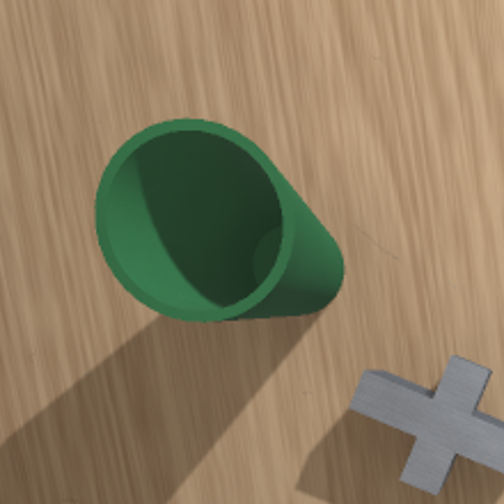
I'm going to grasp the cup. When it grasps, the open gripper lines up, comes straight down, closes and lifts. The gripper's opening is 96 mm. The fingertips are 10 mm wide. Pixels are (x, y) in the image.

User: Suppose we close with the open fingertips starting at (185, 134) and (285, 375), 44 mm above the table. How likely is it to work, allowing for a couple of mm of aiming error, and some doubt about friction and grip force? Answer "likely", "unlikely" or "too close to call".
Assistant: likely
